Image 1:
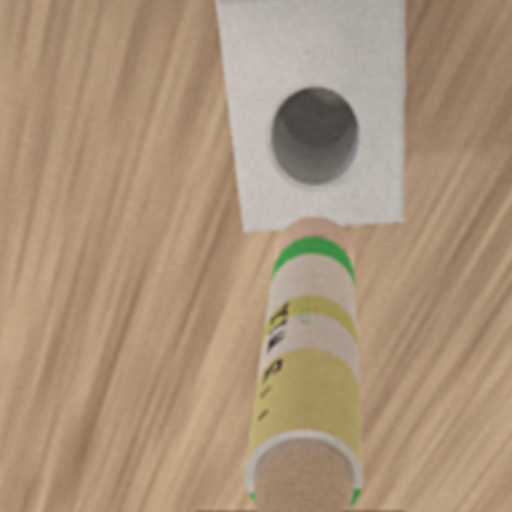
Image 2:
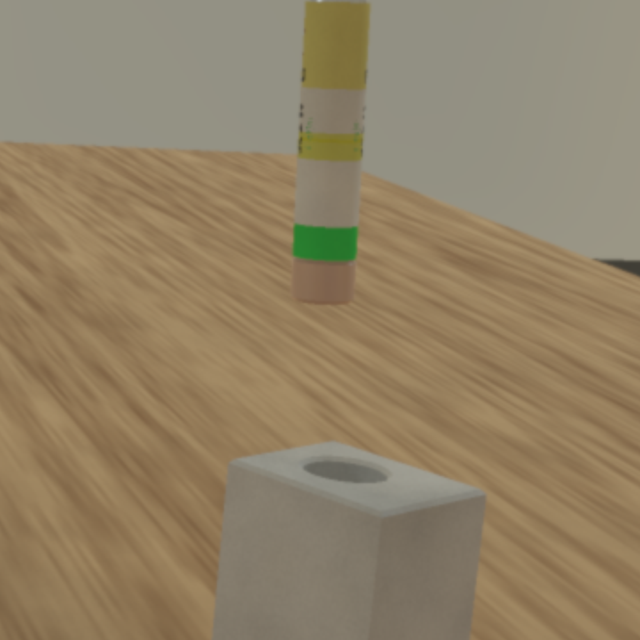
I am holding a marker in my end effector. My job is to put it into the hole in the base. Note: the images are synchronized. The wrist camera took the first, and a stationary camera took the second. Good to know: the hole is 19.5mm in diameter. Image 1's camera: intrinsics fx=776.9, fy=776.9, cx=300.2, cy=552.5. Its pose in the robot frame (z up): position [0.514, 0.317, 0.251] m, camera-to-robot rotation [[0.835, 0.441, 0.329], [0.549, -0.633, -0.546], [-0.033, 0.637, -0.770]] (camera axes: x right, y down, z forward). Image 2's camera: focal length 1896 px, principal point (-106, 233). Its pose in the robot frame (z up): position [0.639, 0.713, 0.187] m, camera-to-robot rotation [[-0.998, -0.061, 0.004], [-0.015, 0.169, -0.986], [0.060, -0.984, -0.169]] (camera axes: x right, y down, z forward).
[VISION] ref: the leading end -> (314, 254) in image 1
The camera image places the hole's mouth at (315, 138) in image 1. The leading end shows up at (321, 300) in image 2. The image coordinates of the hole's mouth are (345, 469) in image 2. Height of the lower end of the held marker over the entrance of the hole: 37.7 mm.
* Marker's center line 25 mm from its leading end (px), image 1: (311, 314)
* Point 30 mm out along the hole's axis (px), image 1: (312, 175)
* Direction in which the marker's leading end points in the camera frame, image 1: [0.03, -0.68, 0.73]
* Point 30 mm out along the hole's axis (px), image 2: (358, 343)
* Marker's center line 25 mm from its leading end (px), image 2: (327, 195)
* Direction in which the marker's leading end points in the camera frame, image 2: [-0.03, 0.99, 0.12]
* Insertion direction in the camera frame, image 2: [-0.06, 0.98, 0.17]
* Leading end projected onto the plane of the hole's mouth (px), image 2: (306, 455)
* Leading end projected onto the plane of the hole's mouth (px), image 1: (317, 197)

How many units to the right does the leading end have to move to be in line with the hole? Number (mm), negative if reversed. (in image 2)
+9.2

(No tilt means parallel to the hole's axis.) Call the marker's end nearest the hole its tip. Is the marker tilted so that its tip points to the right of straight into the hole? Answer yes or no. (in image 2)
yes

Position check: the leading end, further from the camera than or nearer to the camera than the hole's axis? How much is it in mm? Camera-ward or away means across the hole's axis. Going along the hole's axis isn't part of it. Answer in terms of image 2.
7.7 mm further

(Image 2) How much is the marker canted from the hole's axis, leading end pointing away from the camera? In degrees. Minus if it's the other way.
-2.3

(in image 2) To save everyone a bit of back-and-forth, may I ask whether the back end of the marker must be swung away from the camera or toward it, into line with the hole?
Toward

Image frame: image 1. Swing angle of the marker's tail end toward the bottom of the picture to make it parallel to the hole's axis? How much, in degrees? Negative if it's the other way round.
-3.5

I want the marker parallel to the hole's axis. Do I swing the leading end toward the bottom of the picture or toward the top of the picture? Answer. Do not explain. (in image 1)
Down
